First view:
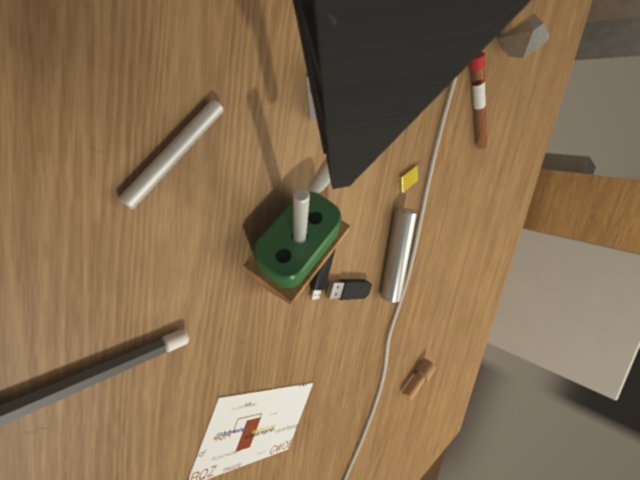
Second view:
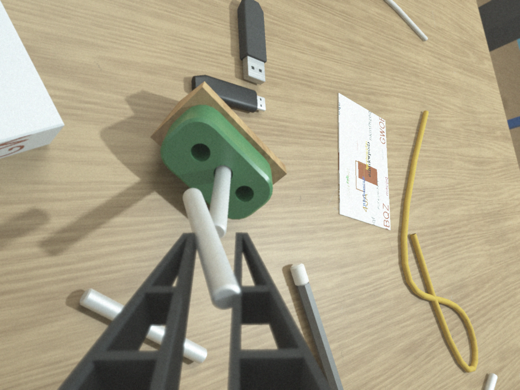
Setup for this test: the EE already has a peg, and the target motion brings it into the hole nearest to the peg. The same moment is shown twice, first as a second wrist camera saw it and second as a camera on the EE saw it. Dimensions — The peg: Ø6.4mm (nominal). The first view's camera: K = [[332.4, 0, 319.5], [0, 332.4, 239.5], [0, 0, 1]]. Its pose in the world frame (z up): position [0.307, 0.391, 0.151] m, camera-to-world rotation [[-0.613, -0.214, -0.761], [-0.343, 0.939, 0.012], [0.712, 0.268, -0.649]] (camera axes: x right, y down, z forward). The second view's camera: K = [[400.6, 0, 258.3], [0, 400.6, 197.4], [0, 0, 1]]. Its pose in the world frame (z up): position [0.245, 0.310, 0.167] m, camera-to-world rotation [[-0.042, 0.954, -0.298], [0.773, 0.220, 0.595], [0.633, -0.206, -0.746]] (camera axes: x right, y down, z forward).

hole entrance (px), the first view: [314, 217]
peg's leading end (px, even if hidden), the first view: [317, 185]
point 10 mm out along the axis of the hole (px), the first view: [316, 208]
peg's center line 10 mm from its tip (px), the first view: [322, 177]
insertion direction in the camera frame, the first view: [-0.07, 0.37, 0.93]
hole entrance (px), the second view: [200, 152]
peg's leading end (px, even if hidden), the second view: [192, 196]
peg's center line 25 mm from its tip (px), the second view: [204, 231]
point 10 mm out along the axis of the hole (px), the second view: [197, 163]
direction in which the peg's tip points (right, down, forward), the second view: [-0.28, -0.40, 0.88]
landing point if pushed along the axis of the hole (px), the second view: [202, 155]
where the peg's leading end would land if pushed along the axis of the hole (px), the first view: [312, 219]
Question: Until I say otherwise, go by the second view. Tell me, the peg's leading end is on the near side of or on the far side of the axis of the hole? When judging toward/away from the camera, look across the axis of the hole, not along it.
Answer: far side
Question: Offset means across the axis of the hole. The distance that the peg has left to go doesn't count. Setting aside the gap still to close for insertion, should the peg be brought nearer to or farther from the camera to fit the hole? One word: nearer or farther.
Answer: nearer
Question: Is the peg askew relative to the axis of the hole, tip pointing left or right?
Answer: left
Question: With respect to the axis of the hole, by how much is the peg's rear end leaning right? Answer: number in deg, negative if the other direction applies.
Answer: 12
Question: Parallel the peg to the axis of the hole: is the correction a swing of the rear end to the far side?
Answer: yes
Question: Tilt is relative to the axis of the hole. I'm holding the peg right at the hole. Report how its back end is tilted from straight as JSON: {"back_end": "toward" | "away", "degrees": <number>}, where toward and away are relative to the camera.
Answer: {"back_end": "toward", "degrees": 10}
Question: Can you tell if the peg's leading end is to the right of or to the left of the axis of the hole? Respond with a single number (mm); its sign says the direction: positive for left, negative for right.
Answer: -0.9
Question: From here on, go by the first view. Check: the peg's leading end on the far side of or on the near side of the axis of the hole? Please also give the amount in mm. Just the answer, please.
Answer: 0.9 mm to the near side
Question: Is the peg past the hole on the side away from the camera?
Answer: No
